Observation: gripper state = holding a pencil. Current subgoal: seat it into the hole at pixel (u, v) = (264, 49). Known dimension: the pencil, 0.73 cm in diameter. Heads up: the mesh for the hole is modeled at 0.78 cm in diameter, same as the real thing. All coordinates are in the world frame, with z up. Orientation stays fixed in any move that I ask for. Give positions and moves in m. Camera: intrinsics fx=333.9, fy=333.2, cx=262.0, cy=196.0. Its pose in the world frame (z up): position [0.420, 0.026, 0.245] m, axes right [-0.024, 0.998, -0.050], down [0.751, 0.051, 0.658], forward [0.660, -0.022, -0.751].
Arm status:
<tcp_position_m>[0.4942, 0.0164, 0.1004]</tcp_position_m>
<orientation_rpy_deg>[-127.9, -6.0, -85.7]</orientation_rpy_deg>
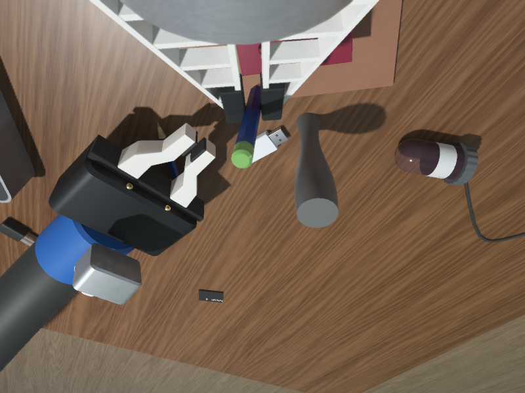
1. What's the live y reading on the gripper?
0.0164
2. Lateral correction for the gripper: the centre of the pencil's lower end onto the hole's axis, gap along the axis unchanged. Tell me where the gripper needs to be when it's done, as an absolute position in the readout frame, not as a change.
[0.4827, 0.0184, 0.1004]
